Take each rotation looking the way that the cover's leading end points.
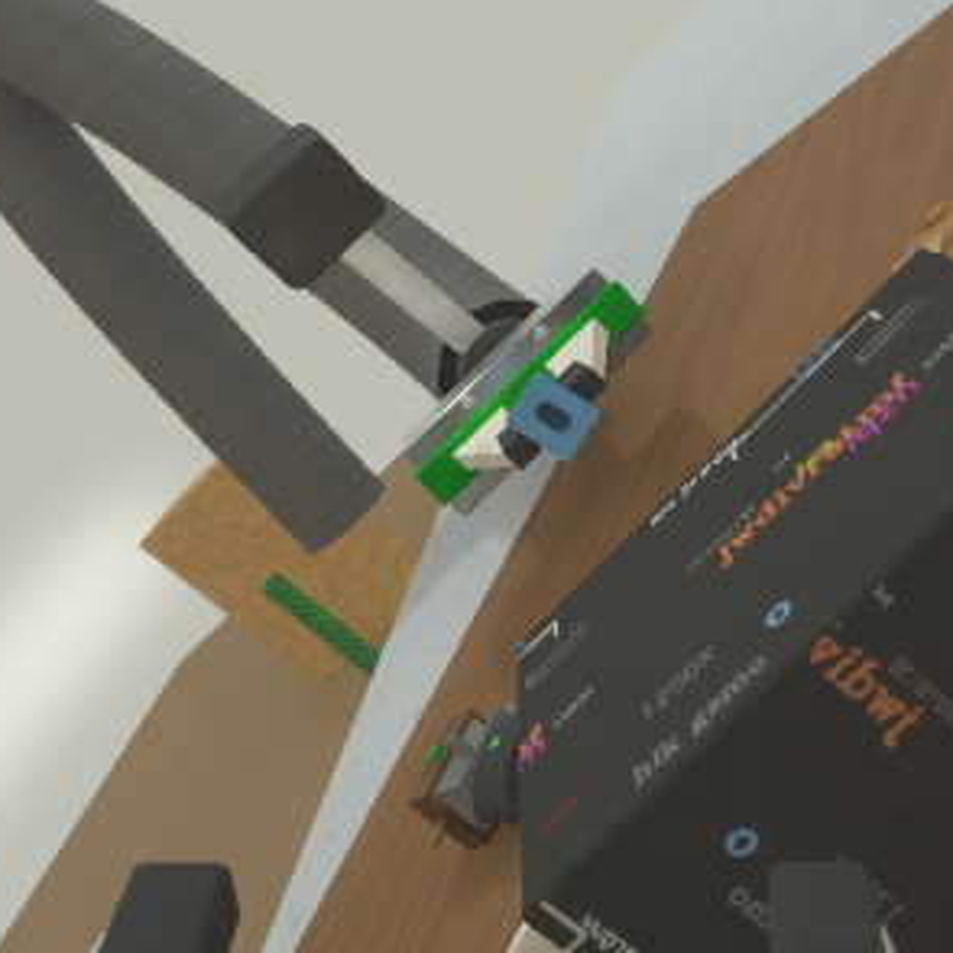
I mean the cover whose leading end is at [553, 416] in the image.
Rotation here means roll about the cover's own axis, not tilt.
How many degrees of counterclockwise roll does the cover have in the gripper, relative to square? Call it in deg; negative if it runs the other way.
-12
